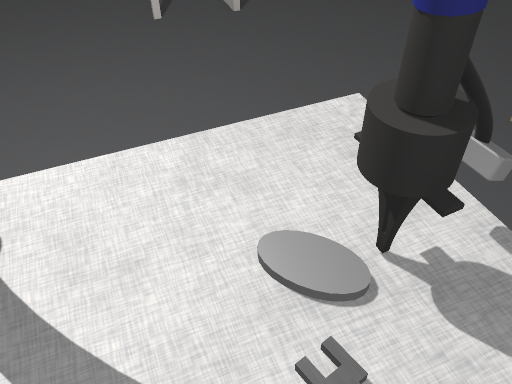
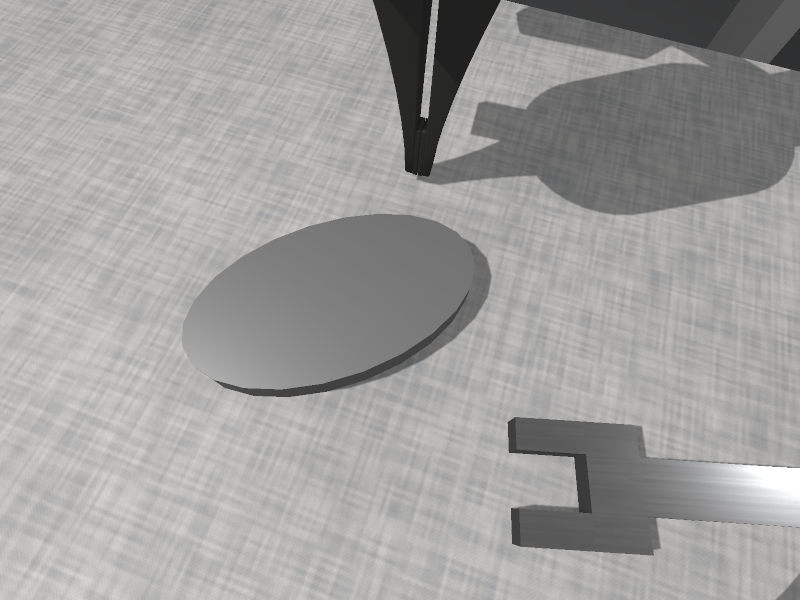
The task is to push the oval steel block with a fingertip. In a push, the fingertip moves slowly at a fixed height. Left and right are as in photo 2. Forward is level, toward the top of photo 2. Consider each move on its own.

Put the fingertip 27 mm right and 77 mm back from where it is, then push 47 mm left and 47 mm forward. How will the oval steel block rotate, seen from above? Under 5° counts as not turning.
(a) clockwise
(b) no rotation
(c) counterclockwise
c

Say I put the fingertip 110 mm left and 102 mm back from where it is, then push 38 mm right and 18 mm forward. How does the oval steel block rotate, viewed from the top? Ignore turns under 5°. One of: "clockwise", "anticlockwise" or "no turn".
no turn

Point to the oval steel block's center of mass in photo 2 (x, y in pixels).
(336, 300)

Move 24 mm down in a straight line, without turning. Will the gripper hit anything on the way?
Yes

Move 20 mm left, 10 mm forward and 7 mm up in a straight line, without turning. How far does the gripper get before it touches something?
All the way

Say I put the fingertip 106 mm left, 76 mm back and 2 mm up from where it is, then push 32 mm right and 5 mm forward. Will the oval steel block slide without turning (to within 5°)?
Yes

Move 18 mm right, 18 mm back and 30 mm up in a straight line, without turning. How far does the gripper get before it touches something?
All the way

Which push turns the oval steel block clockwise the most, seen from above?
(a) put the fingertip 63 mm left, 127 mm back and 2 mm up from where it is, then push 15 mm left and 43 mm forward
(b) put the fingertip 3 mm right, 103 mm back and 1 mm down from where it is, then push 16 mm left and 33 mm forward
(a)

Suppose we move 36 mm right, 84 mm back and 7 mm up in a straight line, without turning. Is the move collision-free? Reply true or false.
false
